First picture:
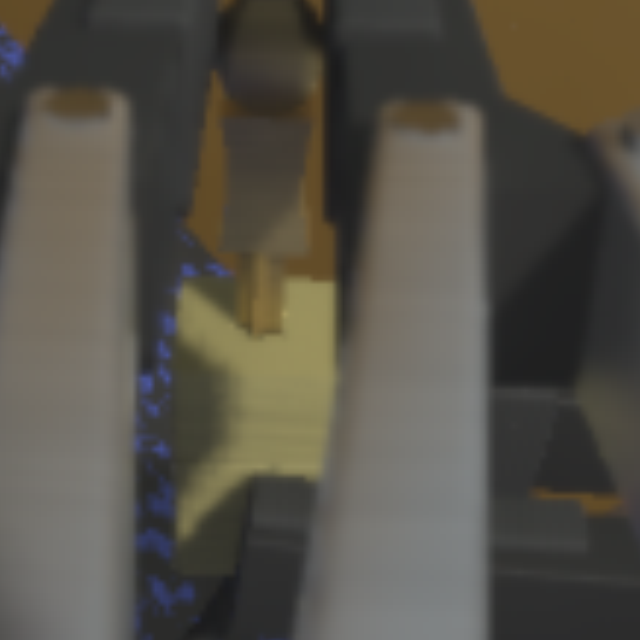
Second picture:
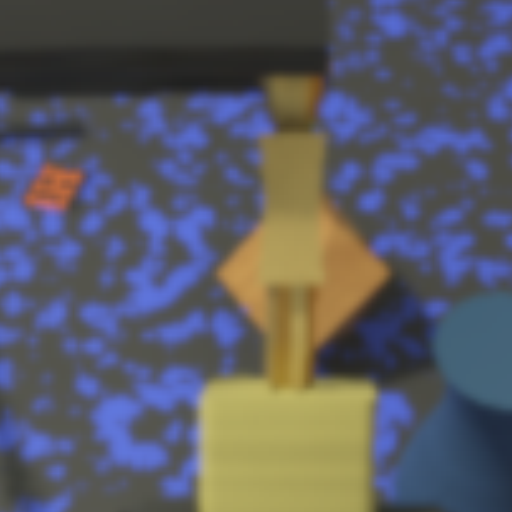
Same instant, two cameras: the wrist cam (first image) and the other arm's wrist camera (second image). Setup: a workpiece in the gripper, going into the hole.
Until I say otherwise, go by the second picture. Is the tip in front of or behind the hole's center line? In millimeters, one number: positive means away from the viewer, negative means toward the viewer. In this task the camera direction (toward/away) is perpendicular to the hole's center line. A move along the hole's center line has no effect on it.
0
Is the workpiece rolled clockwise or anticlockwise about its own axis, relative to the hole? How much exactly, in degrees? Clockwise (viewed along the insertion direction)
Can't tell exactly from this view: probably between 25 deg clockwise and 4 deg anticlockwise. I'd look again from closer, or from another side.
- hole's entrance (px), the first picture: [261, 324]
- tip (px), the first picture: [261, 323]
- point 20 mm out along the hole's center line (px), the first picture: [266, 171]
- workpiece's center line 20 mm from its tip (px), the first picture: [266, 169]
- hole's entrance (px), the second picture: [290, 387]
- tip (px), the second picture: [290, 386]
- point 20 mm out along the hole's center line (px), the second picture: [292, 209]
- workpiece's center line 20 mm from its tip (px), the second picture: [292, 207]
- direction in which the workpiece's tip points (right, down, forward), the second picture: [-0.01, 0.97, 0.25]
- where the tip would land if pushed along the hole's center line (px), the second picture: [290, 387]
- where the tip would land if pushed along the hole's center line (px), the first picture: [261, 324]
